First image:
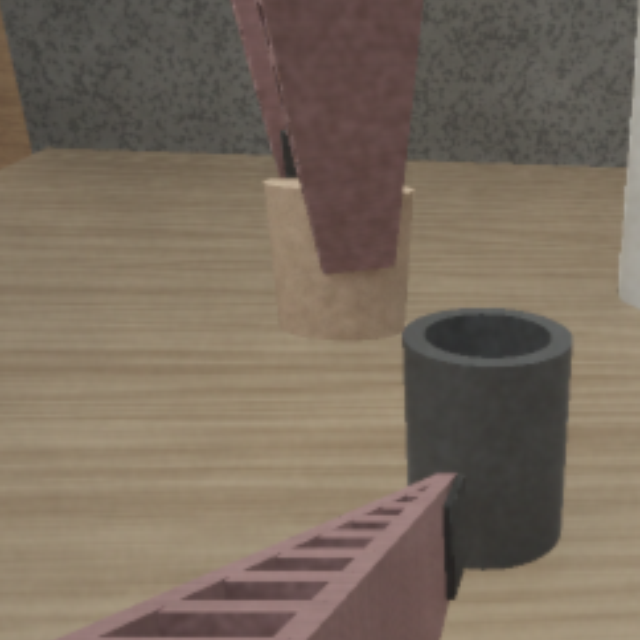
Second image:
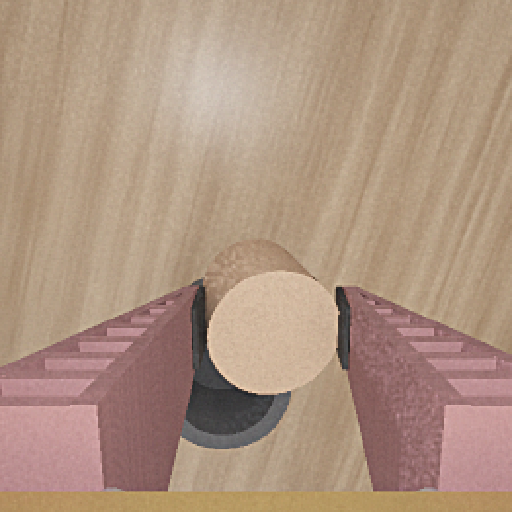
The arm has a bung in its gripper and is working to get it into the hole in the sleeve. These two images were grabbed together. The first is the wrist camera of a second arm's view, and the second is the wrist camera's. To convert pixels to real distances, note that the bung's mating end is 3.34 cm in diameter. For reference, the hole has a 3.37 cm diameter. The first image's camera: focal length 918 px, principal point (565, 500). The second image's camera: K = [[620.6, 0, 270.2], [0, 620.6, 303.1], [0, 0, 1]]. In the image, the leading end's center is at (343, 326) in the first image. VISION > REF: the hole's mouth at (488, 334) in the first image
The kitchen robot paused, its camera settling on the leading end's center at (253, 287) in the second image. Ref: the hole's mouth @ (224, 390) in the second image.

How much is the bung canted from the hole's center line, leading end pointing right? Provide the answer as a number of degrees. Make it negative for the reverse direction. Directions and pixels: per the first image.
-2.0
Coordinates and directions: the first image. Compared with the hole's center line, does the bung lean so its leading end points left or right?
left
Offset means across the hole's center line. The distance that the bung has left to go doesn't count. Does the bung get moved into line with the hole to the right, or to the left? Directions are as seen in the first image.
right
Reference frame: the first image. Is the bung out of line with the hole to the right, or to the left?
left
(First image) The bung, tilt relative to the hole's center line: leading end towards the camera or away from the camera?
towards
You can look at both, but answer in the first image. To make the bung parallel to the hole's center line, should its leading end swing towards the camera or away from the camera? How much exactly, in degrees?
away, 7.2 degrees
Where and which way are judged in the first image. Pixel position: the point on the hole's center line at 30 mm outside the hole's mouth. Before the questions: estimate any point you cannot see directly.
(489, 218)
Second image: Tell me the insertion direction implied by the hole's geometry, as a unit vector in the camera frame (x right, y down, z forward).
[-0.09, -0.32, 0.94]
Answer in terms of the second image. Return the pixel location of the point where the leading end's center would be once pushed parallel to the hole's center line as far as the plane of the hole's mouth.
(252, 285)
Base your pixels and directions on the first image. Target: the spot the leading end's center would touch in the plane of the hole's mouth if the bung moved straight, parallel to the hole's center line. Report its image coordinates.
(343, 334)
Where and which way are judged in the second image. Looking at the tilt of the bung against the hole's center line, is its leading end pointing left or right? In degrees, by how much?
left, 6.1 degrees
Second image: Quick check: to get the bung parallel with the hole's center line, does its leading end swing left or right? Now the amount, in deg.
right, 6.1 degrees
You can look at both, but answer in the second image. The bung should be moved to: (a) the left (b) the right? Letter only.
a
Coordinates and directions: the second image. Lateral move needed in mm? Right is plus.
-12 mm
